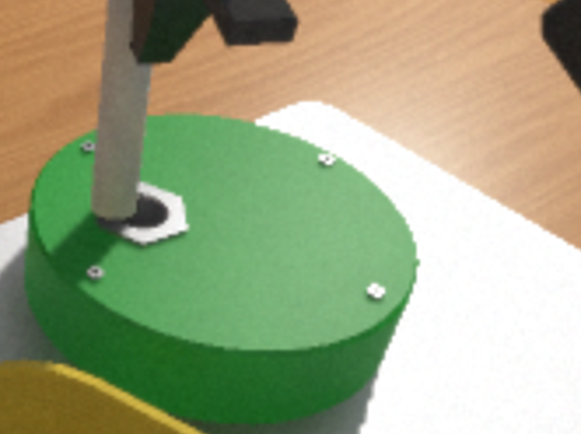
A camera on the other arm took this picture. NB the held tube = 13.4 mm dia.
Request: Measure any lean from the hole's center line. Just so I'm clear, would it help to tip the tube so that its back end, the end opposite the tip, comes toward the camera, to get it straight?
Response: Yes
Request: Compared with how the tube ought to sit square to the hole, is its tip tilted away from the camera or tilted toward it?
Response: Toward it
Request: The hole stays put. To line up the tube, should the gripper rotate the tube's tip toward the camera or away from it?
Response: Rotate the tip 8° away from the camera.
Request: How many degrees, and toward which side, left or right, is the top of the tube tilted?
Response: 3 degrees, left
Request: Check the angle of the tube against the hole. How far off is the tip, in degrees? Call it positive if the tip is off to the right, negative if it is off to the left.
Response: +3°
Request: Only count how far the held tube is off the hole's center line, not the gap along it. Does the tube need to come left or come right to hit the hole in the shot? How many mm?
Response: Right, 7.9 mm
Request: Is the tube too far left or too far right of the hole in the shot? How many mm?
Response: Left, 7.9 mm
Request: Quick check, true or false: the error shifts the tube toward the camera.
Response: True
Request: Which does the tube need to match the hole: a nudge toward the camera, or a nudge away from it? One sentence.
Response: It needs a nudge away from the camera.
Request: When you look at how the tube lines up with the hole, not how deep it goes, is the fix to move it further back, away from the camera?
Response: Yes
